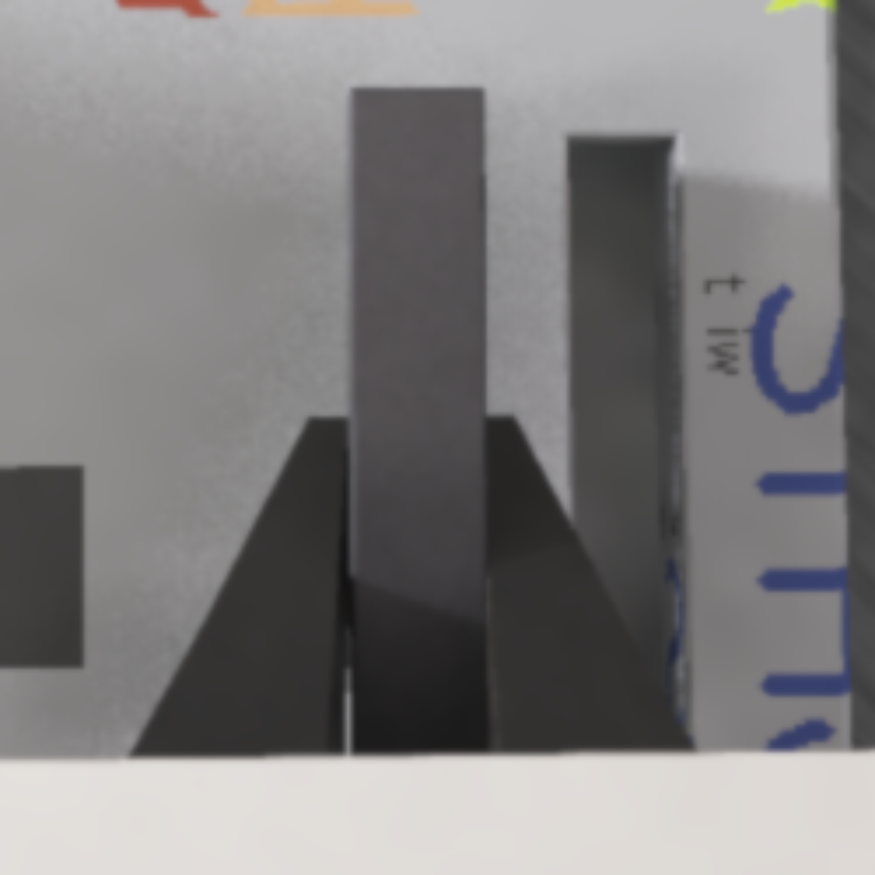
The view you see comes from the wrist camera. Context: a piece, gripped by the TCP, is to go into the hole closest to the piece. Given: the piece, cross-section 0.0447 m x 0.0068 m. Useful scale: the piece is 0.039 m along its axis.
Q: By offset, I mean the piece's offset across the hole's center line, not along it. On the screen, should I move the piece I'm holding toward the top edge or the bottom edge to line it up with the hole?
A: bottom

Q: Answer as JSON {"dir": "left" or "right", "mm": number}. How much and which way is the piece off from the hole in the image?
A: {"dir": "left", "mm": 16.9}

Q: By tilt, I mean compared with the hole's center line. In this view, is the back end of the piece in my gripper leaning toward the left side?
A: No

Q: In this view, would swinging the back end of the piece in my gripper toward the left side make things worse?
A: No
